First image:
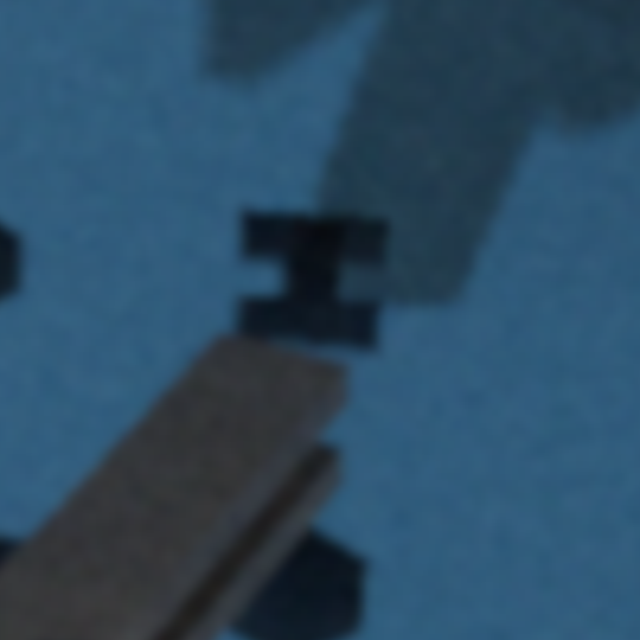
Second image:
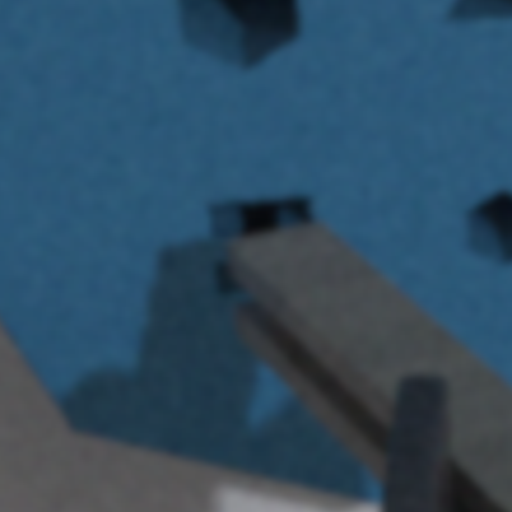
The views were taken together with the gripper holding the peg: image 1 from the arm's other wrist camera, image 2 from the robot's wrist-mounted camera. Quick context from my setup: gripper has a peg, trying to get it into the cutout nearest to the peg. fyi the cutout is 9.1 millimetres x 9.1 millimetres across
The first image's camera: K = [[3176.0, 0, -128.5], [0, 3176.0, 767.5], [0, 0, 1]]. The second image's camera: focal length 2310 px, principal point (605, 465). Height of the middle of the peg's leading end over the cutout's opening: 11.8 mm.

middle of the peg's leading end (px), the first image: (280, 409)
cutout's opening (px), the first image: (312, 282)
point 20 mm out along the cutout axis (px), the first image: (294, 431)
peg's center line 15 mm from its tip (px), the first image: (177, 528)
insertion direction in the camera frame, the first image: [0.16, -0.56, 0.81]
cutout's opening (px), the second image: (262, 248)
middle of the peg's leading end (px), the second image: (278, 277)
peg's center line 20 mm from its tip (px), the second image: (374, 368)
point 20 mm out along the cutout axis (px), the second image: (272, 354)
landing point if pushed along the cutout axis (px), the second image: (272, 218)
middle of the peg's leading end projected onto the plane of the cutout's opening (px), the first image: (291, 322)
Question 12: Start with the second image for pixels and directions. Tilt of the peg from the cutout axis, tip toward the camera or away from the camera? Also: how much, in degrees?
3 degrees away
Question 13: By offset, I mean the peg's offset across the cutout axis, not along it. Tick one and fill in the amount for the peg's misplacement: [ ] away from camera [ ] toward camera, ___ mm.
Toward camera, 2.9 mm
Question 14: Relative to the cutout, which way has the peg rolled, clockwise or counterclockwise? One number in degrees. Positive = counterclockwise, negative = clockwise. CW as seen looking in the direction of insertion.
-1
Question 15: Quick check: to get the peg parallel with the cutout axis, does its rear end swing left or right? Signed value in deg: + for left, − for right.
20
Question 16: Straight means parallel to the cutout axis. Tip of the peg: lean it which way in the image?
Right
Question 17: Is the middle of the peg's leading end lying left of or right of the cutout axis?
right
